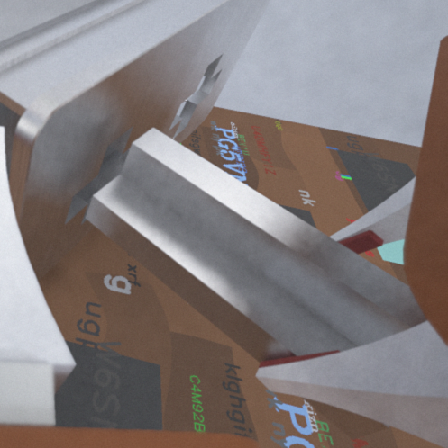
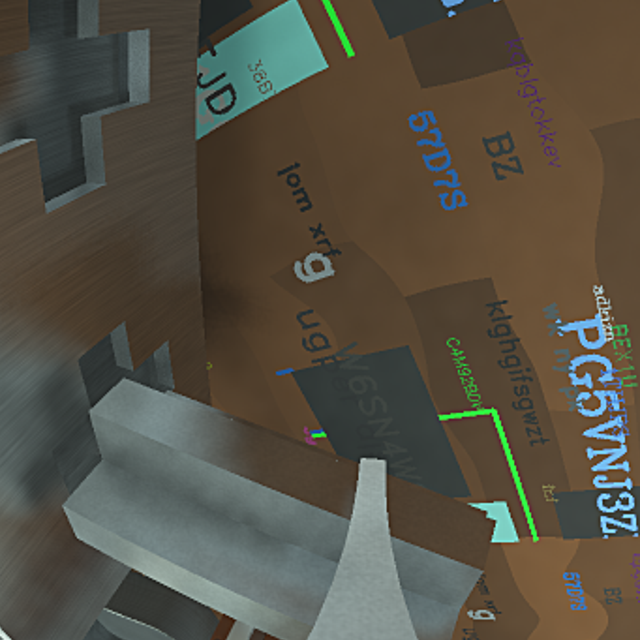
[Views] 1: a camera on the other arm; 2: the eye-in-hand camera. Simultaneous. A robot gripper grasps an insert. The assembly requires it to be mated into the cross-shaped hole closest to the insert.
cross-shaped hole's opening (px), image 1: (105, 179)
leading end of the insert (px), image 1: (125, 177)
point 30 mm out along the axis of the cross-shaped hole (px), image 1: (179, 230)
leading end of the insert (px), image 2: (122, 460)
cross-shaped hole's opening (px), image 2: (119, 415)
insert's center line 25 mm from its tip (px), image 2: (215, 501)
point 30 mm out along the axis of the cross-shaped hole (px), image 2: (225, 454)
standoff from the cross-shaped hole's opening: 7.6 mm
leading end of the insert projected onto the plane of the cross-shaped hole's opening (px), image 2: (98, 449)
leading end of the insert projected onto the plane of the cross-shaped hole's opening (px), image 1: (107, 165)

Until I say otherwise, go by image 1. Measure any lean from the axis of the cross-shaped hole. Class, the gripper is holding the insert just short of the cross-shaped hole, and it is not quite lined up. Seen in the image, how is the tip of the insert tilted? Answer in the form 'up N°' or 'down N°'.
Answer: up 2°

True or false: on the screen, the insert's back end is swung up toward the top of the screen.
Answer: False

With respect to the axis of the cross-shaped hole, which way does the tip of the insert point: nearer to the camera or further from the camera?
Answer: further

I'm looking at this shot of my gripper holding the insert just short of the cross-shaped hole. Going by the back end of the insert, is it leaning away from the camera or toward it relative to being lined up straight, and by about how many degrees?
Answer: Toward the camera, 2°

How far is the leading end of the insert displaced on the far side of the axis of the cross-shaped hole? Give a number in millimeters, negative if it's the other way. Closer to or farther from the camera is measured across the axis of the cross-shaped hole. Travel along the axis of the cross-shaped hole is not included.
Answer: -8.8

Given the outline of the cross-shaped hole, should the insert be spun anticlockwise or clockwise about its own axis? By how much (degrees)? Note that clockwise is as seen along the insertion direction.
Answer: 0°

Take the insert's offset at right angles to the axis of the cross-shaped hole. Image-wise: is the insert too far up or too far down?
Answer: Too far up

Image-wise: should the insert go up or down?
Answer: Down
